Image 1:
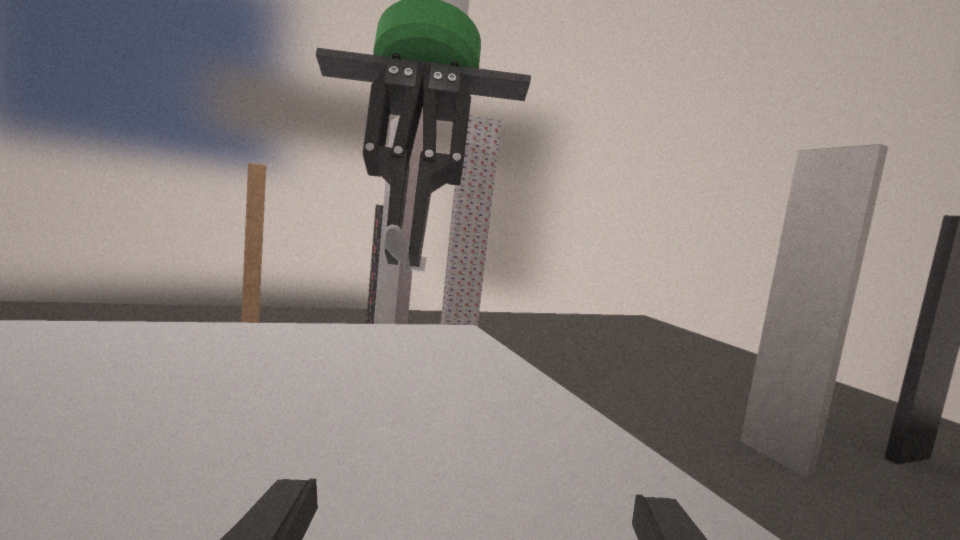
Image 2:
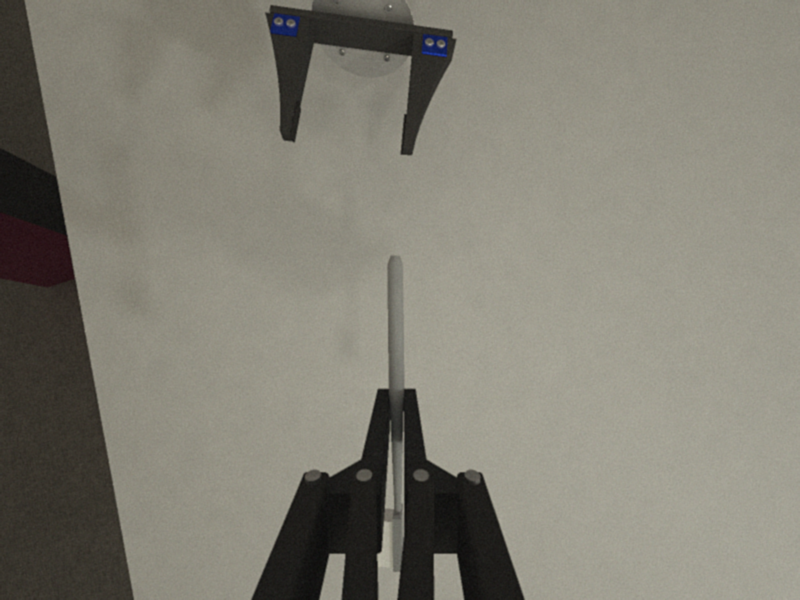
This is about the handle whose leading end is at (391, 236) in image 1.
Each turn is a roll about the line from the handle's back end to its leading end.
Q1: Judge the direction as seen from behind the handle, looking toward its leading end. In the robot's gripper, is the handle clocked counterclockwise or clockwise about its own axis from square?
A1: Counterclockwise

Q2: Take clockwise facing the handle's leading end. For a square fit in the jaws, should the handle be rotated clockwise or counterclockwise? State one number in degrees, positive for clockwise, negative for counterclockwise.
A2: -4
